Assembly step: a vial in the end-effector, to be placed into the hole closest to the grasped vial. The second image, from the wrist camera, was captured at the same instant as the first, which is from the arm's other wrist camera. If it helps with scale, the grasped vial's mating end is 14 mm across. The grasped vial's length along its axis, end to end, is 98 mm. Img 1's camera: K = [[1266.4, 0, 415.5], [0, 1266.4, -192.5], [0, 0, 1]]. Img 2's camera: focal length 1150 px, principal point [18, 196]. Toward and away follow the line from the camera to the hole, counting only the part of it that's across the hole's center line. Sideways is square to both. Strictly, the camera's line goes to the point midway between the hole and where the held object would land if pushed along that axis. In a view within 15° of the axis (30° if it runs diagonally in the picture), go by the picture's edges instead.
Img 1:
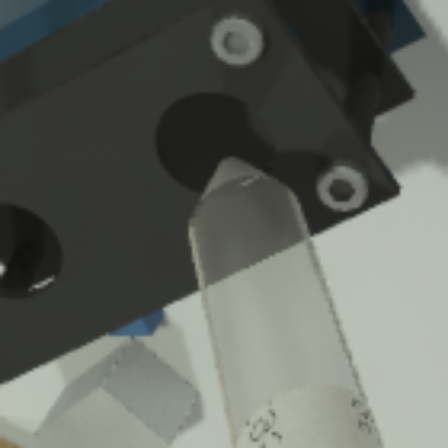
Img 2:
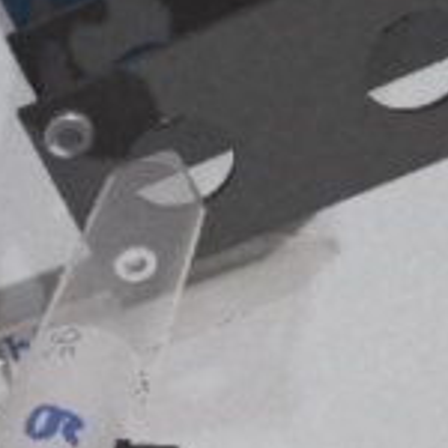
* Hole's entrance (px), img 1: [214, 145]
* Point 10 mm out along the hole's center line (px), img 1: [196, 190]
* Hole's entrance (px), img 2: [181, 165]

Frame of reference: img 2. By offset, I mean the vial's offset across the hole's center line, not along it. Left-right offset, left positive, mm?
1.4 mm

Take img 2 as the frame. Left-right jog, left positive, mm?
-1.4 mm
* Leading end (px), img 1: [230, 169]

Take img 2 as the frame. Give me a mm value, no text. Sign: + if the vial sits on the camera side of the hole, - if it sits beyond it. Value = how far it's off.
3.0
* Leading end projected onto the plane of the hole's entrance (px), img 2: [166, 152]

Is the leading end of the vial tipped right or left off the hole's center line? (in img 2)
Right

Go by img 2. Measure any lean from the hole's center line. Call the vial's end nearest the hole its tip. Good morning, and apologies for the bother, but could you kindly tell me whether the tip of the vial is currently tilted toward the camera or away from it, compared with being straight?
Away
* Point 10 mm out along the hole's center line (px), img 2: [195, 203]
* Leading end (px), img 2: [169, 161]
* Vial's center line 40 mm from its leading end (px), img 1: [289, 383]
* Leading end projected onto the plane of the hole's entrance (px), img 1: [234, 158]
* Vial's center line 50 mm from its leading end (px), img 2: [83, 385]
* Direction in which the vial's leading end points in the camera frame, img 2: [0.29, -0.51, 0.81]
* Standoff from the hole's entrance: 2.3 mm
